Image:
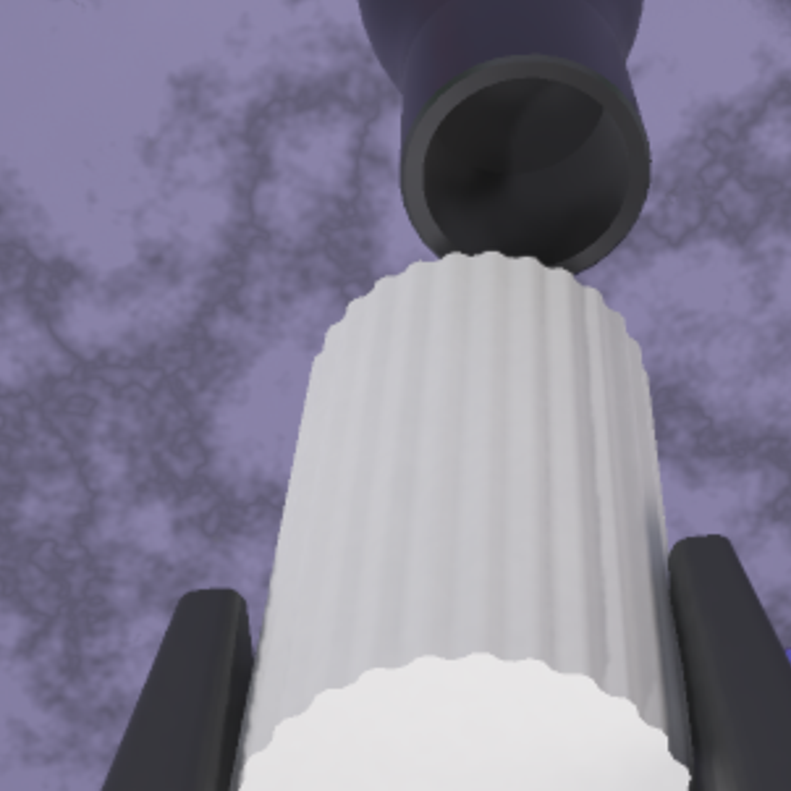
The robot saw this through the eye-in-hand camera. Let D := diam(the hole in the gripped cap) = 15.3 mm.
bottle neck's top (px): (526, 174)
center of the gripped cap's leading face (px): (479, 402)
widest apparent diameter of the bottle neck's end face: 254 px
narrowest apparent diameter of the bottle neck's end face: 230 px
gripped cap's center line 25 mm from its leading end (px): (466, 743)

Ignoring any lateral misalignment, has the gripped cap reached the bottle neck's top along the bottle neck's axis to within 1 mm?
yes
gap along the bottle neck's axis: 0.8 mm

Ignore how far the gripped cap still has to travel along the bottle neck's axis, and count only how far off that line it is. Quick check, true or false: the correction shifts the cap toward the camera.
True

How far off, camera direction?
13.4 mm too far from the camera.

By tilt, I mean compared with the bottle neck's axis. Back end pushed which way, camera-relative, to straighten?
Toward the camera.

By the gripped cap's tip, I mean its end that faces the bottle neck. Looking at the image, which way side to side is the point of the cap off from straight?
Right
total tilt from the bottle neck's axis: 4.0 deg
